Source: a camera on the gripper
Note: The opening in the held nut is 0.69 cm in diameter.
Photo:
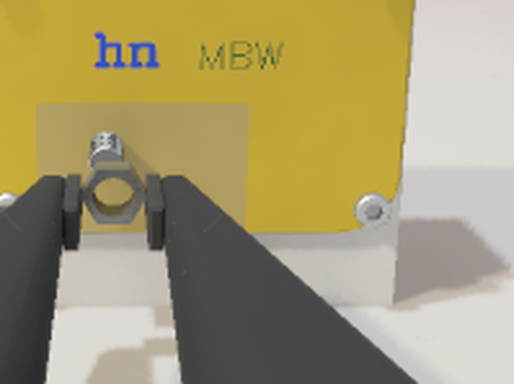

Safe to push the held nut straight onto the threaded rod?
No. Move the held nut 1.4 mm left and 2.8 mm closer to the camera. Then push it straight on.
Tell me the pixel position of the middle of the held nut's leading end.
(113, 186)
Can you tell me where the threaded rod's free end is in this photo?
(105, 163)
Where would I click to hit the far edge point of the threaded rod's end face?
(105, 179)
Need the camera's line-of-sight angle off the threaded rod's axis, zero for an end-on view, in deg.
20°
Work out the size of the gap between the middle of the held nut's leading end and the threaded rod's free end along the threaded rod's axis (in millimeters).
3.8 mm
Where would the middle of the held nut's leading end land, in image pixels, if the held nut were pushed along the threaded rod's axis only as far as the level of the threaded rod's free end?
(113, 178)
